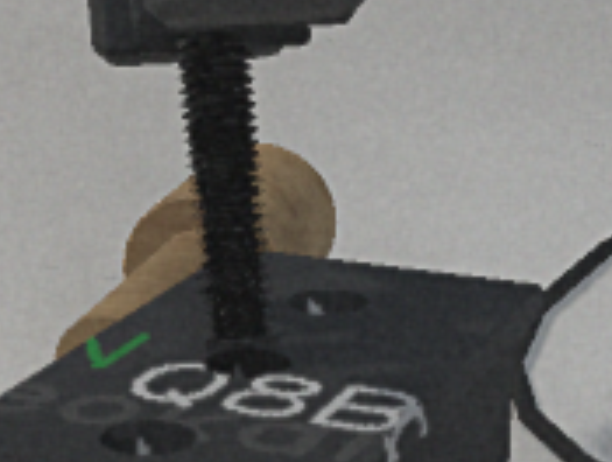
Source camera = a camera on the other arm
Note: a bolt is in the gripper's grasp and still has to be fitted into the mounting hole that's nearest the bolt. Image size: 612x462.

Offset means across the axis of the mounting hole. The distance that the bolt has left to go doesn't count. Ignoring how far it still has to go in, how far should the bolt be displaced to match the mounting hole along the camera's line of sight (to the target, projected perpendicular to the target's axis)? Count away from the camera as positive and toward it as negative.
-2 mm
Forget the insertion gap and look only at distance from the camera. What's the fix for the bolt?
Move it toward the camera.
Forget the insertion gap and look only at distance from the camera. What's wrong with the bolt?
Too far from the camera.
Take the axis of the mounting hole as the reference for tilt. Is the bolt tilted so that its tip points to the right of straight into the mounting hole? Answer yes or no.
yes
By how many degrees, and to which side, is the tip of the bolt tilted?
5° to the right
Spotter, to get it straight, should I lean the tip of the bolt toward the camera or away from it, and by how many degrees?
Away from the camera, 18°
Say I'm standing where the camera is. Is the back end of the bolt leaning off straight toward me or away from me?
Away
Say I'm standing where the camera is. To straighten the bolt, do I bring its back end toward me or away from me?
Toward
